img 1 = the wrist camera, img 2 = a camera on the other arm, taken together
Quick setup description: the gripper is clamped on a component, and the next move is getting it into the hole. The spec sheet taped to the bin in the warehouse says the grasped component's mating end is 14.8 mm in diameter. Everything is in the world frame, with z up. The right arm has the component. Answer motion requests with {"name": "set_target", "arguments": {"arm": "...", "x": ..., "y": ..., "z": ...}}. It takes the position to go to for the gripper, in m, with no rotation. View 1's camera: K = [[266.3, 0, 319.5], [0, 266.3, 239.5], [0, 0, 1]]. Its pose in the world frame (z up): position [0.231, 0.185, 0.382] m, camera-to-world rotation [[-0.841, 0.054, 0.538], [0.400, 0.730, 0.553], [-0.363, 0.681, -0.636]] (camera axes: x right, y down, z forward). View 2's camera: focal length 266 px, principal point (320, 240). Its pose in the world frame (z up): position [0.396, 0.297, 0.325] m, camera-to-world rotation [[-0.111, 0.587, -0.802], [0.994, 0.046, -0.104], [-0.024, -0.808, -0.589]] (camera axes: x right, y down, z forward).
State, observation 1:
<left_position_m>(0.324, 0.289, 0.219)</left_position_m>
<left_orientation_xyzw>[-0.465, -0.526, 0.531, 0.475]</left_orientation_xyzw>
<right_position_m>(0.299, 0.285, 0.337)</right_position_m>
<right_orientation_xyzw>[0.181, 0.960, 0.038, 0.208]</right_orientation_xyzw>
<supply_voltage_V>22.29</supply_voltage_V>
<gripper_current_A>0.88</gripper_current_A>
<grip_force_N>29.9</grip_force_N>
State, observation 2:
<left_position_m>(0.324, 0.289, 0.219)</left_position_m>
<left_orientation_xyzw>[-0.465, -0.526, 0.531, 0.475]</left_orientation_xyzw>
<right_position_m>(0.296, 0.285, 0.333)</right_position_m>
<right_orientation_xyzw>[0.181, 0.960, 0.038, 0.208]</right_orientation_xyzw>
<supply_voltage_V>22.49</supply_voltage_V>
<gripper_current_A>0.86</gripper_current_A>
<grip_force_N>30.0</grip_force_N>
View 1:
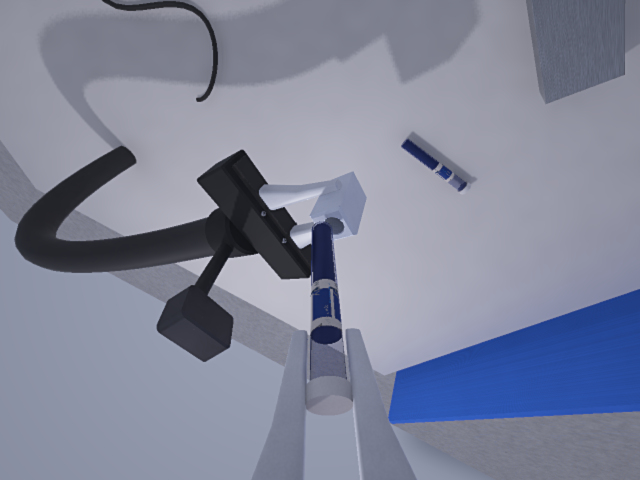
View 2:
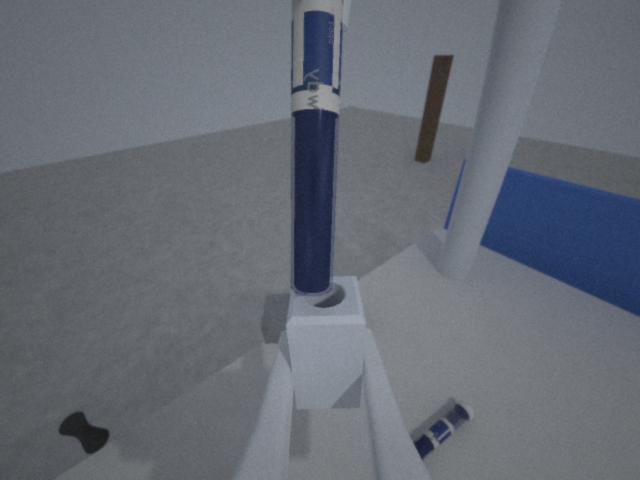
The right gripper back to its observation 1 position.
{"name": "set_target", "arguments": {"arm": "right", "x": 0.299, "y": 0.285, "z": 0.337}}
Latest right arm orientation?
[0.181, 0.960, 0.038, 0.208]
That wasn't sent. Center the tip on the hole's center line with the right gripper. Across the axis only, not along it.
{"name": "set_target", "arguments": {"arm": "right", "x": 0.290, "y": 0.289, "z": 0.332}}
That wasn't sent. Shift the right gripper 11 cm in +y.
{"name": "set_target", "arguments": {"arm": "right", "x": 0.296, "y": 0.395, "z": 0.333}}
